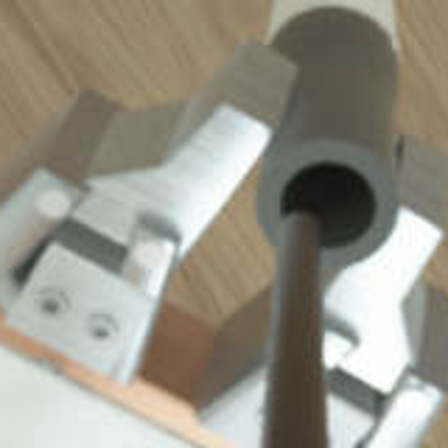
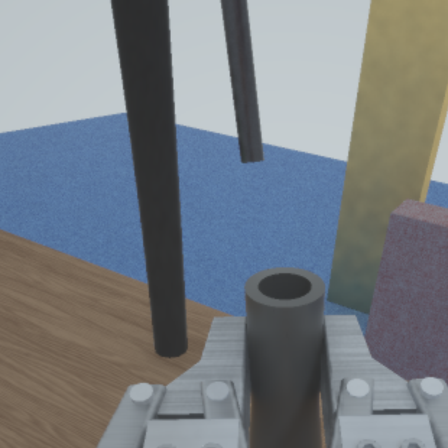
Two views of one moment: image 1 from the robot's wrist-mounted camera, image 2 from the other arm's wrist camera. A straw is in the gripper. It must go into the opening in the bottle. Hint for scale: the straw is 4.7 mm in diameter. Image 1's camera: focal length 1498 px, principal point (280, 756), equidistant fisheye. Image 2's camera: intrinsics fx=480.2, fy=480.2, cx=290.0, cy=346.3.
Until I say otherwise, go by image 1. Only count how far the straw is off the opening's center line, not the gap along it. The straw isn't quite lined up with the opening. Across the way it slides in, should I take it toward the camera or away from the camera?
away
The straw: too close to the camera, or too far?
Too close
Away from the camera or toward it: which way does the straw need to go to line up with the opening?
away
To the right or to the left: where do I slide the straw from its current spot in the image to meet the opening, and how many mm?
To the right, 3.1 mm
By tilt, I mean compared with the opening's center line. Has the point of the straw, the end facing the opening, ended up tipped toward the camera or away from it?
Away from it
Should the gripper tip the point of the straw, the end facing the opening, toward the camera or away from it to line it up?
Toward the camera
